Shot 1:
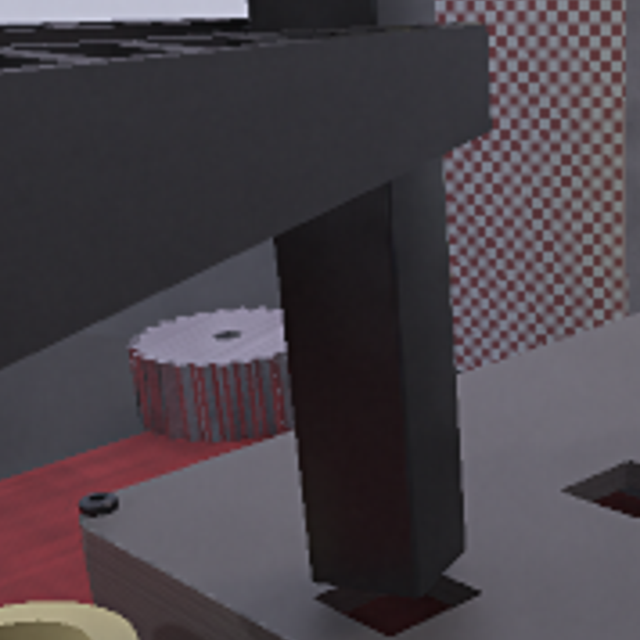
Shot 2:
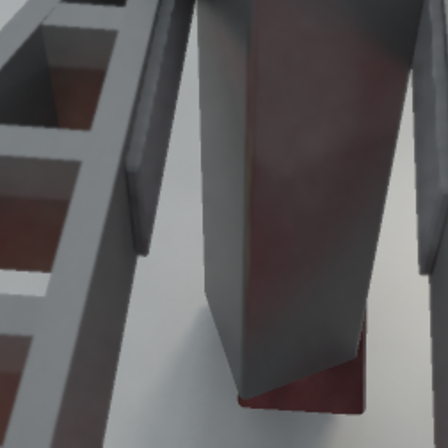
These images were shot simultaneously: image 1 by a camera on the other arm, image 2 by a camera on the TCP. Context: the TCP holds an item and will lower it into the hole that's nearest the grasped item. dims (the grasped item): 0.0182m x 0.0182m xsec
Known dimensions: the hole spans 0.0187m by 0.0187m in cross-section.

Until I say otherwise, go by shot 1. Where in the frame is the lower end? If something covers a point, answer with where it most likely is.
(390, 564)
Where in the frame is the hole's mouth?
(397, 595)
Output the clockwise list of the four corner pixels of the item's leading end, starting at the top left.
(309, 582), (363, 533), (468, 547), (419, 599)
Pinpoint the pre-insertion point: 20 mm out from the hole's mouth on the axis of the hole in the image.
(387, 472)
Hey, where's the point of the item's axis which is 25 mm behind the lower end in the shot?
(377, 409)
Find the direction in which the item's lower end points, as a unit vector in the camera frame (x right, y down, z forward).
[0.05, 0.90, 0.44]
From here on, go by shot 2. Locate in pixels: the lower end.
(279, 321)
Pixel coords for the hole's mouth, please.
(304, 348)
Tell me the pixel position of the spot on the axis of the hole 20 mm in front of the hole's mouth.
(312, 280)
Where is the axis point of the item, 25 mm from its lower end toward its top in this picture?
(286, 231)
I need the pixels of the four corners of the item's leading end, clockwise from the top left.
(203, 288), (313, 251), (359, 356), (241, 401)
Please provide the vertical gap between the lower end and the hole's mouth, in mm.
3.0
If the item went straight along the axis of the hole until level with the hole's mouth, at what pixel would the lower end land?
(278, 331)
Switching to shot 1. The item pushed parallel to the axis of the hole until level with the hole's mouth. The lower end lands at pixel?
(391, 582)
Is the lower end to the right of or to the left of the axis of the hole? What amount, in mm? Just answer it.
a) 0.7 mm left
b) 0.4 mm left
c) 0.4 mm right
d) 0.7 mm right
a
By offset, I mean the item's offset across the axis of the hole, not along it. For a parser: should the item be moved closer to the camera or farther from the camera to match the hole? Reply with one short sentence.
It should be moved closer to the camera.
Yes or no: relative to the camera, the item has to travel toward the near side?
Yes
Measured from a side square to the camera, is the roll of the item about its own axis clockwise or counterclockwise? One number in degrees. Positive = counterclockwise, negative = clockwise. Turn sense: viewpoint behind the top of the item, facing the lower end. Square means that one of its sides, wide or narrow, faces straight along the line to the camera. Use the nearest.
-28
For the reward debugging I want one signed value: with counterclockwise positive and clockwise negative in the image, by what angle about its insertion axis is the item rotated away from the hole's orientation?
24°
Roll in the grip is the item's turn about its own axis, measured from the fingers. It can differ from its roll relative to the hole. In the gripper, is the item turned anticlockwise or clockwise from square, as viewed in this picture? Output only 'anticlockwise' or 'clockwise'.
anticlockwise
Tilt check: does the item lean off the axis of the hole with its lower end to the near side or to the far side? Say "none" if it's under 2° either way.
none
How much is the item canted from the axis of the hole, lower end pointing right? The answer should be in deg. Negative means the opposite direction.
0
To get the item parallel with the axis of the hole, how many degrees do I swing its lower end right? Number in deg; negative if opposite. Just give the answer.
0
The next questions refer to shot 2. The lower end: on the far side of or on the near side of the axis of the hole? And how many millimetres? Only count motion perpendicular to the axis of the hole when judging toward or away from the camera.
2.2 mm to the far side
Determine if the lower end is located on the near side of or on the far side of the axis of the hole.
far side
